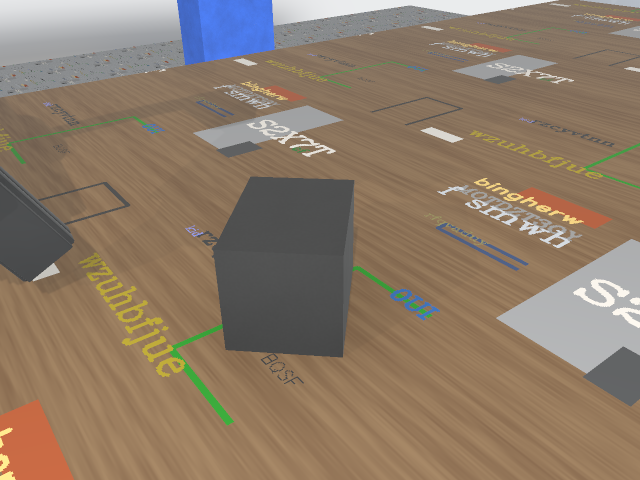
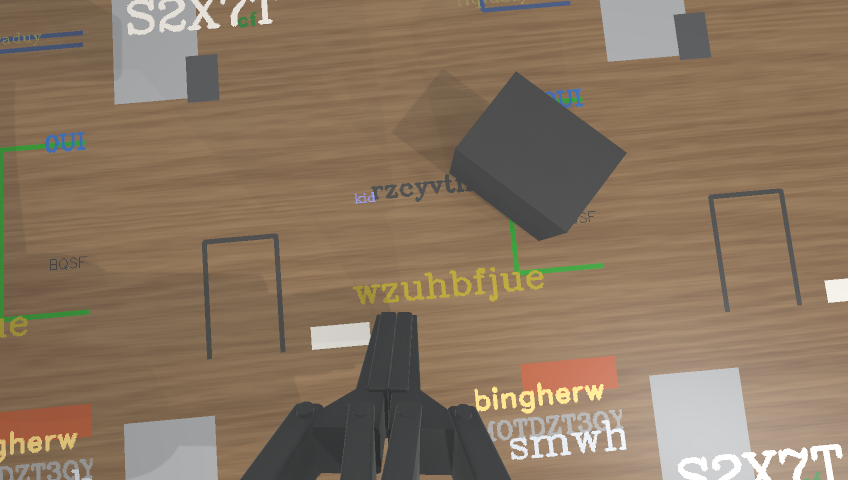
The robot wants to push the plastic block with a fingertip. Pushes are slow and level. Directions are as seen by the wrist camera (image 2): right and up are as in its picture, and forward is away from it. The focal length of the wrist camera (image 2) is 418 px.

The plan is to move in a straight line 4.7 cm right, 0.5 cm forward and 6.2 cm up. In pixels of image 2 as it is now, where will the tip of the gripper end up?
(517, 175)

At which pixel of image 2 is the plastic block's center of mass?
(528, 164)

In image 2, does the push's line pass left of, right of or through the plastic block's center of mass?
Through it

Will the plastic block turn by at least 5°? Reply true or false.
false

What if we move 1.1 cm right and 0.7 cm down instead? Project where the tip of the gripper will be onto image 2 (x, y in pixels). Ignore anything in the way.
(425, 353)

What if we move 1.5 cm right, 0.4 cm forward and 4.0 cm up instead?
(436, 229)

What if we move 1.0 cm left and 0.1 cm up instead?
(370, 330)

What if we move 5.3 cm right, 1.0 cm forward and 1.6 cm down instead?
(529, 368)

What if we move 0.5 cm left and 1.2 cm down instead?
(383, 364)
